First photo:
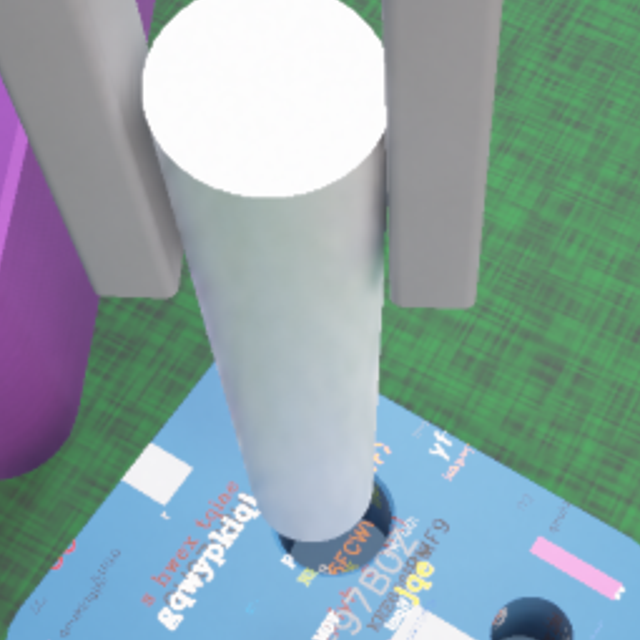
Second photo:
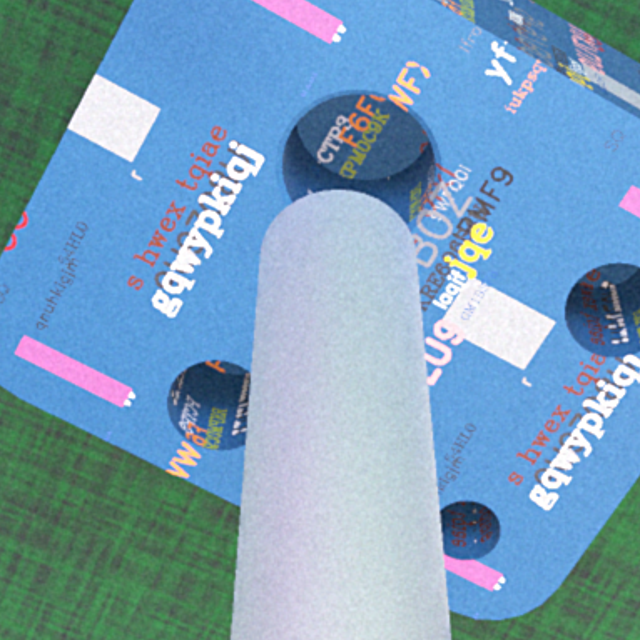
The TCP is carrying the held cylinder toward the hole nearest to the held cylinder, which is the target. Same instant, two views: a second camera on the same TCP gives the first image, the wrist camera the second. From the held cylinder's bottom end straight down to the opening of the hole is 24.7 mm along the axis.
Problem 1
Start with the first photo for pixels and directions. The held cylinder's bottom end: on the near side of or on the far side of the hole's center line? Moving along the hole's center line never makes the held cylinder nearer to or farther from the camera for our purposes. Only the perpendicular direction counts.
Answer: near side

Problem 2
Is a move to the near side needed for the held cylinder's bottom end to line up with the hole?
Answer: no

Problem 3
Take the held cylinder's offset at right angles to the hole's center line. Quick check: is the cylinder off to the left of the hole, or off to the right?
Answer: It's off to the left.

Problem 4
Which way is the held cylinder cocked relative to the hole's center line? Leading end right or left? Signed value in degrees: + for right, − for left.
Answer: -1

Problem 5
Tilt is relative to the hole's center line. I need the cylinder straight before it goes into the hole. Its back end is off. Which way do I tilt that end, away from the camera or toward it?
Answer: Away from the camera.

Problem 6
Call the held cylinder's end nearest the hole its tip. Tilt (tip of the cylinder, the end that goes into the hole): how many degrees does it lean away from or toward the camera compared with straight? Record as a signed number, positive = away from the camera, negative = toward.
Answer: 6°

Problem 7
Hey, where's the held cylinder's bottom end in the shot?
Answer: [312, 483]

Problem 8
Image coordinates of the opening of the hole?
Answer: [333, 517]

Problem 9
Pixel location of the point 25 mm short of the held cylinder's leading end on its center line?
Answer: [307, 433]

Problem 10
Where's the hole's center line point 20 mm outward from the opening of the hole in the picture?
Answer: [326, 474]

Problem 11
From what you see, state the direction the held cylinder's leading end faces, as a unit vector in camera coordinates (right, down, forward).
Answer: [-0.06, 0.29, 0.95]

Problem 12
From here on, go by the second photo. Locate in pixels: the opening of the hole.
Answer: [358, 170]

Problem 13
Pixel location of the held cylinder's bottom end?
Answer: [338, 260]

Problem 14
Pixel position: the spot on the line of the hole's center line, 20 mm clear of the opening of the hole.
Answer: [352, 220]

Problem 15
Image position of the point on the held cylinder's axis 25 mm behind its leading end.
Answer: [339, 360]

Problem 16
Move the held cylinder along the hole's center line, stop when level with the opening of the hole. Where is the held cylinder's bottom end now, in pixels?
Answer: [346, 194]

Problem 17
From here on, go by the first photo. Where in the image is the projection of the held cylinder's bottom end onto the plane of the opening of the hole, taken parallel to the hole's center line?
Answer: [322, 535]
